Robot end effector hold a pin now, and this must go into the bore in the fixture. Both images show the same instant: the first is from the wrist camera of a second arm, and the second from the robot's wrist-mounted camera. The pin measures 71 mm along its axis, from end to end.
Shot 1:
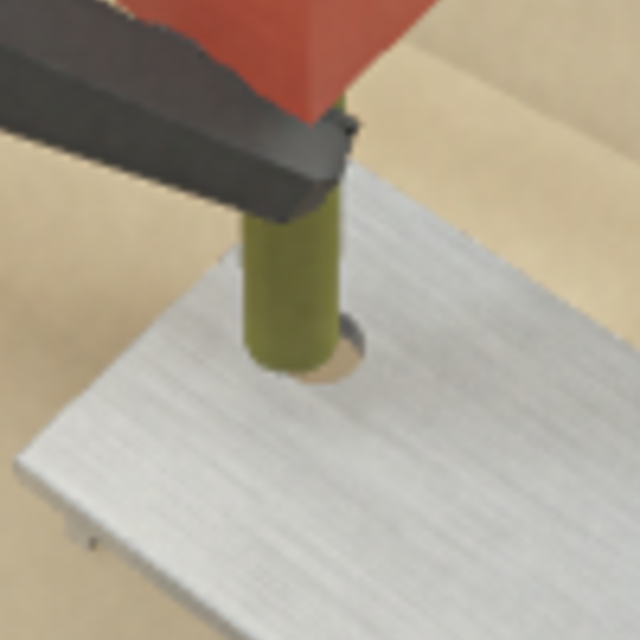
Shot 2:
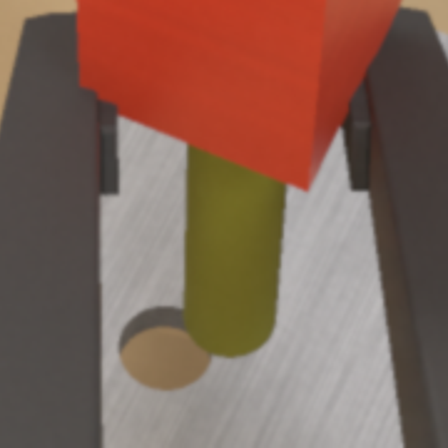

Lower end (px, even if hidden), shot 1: (290, 339)
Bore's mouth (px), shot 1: (317, 344)
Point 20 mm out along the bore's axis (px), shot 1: (329, 206)
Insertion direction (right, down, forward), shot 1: [0.01, 0.50, 0.87]
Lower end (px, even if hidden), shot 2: (229, 318)
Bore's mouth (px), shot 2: (165, 347)
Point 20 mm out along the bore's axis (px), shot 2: (172, 227)
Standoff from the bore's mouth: 7.8 mm
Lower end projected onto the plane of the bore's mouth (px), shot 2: (225, 362)
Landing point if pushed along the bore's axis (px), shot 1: (287, 390)

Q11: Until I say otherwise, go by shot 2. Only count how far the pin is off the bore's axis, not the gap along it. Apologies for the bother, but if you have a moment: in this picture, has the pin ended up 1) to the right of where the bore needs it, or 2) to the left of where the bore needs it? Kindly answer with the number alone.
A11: 1

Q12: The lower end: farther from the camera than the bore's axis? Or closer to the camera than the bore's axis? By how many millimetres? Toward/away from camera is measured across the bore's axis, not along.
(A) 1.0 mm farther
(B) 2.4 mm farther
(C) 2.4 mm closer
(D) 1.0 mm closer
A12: D

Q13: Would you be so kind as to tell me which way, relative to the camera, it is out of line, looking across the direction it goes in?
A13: Toward the camera

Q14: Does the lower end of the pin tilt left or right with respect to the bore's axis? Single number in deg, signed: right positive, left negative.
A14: 1

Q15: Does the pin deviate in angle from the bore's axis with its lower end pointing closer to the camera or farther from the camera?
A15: Farther

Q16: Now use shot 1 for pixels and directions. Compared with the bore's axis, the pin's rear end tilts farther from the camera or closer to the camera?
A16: Farther
